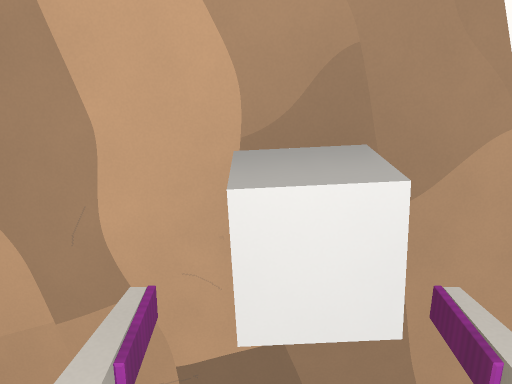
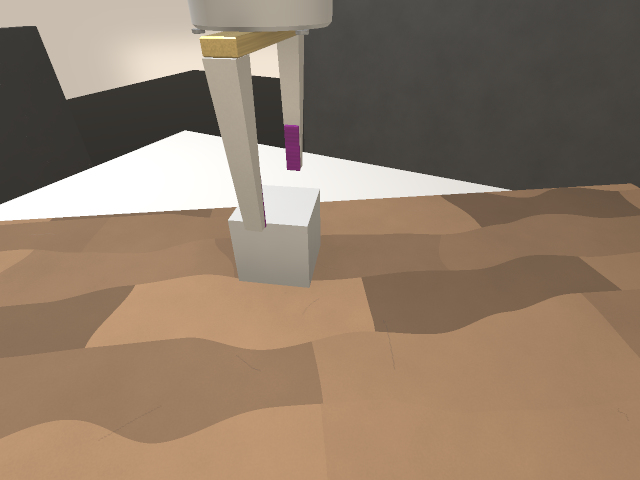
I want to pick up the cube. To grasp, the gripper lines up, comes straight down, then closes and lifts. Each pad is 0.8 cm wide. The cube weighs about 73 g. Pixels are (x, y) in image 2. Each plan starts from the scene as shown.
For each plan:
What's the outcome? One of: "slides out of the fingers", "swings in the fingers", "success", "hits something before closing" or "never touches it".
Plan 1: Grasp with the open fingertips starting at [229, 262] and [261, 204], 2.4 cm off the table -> success
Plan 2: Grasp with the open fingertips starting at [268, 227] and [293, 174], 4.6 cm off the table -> never touches it
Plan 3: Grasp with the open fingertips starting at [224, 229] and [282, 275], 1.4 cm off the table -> slides out of the fingers
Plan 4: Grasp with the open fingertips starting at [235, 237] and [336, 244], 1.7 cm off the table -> success
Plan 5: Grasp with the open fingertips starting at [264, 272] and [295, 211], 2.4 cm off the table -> success
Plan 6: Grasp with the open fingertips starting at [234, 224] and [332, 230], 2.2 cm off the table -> success
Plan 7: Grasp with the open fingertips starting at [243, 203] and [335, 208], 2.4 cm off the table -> never touches it
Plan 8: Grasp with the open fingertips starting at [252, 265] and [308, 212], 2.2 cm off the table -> success
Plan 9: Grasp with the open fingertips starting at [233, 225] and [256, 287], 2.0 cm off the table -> slides out of the fingers
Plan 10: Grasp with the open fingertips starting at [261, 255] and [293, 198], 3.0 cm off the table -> success
